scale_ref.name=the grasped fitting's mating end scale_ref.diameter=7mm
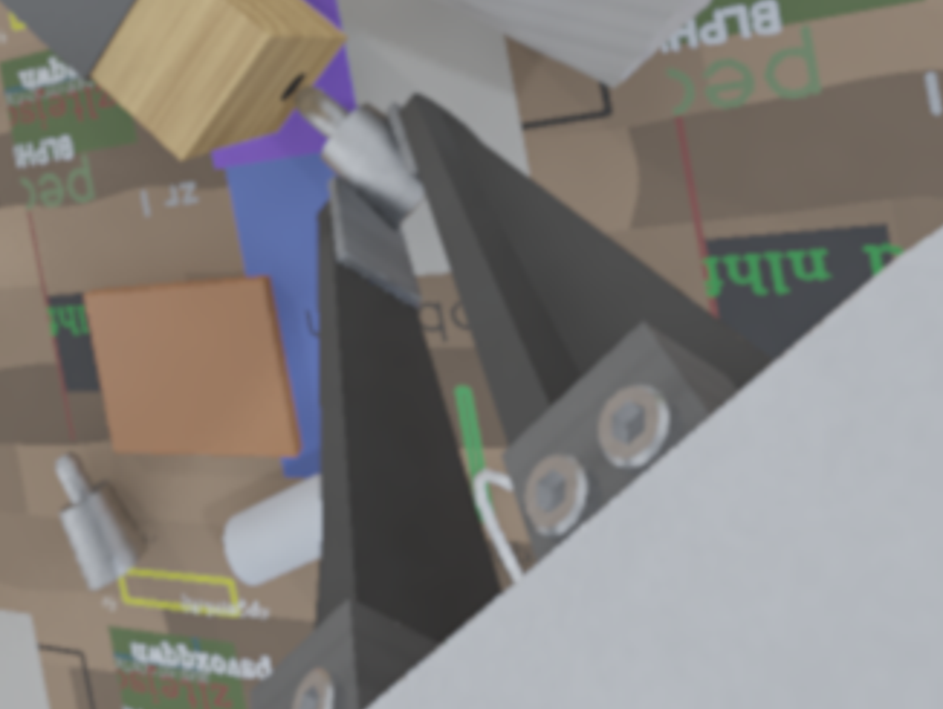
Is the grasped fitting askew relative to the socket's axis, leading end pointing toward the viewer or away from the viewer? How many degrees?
0 degrees

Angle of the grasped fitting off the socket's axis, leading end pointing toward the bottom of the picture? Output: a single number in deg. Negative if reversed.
1

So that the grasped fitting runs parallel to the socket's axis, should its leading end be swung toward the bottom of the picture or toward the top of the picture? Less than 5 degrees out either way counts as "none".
none

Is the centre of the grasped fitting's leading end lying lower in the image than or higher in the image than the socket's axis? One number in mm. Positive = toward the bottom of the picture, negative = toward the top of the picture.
0.0

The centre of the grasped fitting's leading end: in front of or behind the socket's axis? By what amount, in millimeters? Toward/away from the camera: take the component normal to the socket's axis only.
Hard to tell from this view: probably between 8.0 mm in front and 3.0 mm behind. A closer look or another angle would help.

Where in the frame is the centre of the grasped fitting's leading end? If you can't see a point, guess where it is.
(300, 93)

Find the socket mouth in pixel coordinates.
(292, 86)

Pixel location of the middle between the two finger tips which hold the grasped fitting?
(392, 163)

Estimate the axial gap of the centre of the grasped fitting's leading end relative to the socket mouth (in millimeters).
2.3 mm

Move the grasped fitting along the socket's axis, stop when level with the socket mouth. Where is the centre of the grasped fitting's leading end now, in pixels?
(292, 86)
